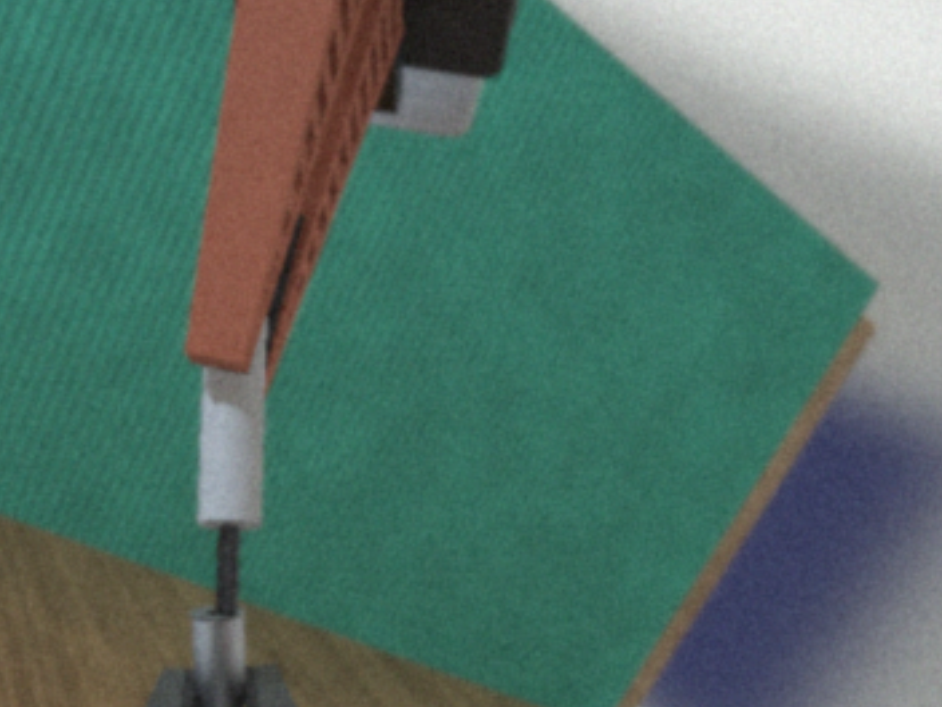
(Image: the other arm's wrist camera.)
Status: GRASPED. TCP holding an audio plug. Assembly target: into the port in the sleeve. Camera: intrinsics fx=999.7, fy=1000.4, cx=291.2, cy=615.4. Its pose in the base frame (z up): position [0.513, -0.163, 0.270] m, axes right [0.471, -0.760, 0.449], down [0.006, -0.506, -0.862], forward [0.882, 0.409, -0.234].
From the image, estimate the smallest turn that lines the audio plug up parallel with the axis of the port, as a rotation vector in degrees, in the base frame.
[7, -16, 9]

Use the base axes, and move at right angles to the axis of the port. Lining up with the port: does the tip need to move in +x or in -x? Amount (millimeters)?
+x, 4.9 mm

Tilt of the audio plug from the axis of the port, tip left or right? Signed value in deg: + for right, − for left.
-4

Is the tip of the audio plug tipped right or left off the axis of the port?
Left

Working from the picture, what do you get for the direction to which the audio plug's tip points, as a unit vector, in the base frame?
[-0.09, -0.52, -0.85]

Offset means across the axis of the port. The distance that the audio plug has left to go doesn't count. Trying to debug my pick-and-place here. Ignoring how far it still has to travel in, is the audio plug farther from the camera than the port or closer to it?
Closer

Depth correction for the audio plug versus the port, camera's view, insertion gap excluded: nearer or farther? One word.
farther

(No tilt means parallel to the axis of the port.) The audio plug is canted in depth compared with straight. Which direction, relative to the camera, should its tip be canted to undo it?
Away from the camera

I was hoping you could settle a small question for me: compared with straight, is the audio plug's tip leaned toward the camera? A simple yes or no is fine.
Yes
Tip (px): (226, 616)
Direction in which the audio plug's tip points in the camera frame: [-0.02, 1.00, -0.10]
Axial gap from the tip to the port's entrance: 1.1 mm
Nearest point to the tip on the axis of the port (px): (217, 606)
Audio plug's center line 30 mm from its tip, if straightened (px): (218, 413)
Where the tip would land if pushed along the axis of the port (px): (226, 623)
